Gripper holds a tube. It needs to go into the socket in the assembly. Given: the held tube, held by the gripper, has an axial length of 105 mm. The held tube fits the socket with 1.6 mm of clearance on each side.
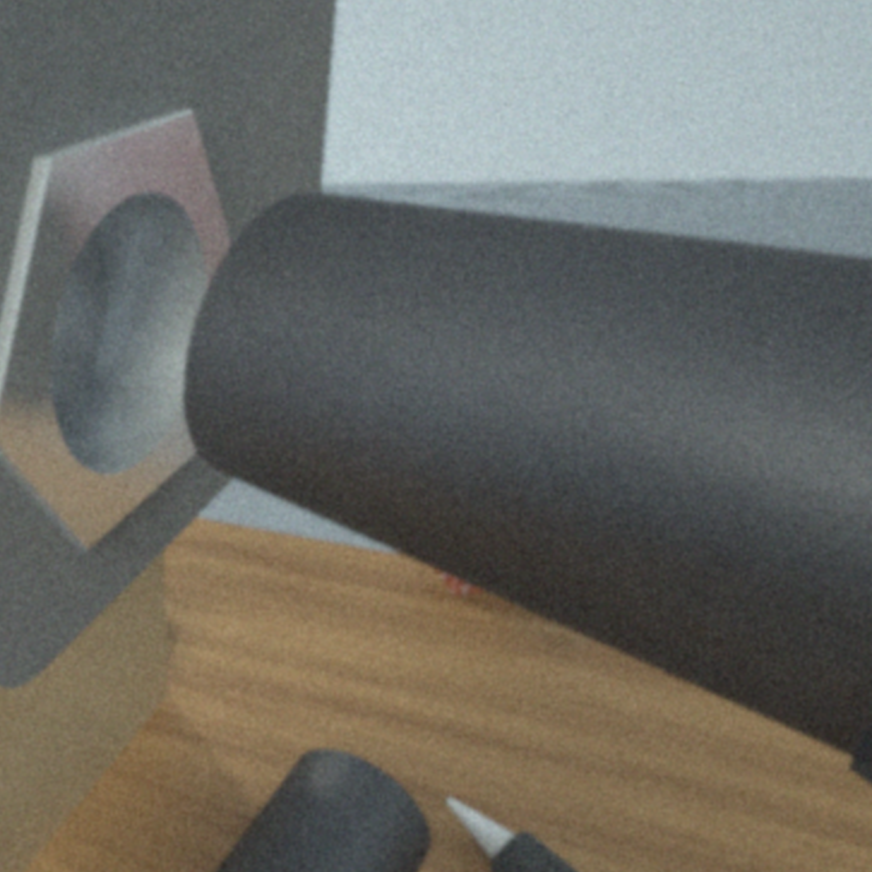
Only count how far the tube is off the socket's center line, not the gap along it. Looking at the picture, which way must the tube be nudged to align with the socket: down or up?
Down
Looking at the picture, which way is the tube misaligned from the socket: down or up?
Up
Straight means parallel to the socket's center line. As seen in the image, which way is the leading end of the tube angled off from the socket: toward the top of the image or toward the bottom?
top
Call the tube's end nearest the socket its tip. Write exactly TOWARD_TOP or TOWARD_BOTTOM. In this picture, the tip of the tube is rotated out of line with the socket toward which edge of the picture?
TOWARD_TOP
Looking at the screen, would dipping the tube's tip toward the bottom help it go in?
Yes
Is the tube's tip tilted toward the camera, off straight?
No.
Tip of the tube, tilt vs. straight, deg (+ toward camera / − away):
-10°
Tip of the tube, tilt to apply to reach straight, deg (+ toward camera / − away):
10°
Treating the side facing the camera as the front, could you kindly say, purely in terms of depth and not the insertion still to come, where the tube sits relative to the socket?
Behind it
